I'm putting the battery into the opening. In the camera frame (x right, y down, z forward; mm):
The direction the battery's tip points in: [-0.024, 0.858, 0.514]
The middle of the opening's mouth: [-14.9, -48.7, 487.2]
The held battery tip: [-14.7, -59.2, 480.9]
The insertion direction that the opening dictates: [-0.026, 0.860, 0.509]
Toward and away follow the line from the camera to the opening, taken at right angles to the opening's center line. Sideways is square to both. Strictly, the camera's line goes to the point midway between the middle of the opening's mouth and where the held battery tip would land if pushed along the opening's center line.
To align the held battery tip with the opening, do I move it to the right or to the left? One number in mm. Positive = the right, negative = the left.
0.2
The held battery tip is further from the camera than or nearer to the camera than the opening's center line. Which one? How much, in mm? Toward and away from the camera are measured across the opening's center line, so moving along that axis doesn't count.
0.0 mm
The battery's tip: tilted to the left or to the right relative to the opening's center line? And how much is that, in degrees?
0 degrees
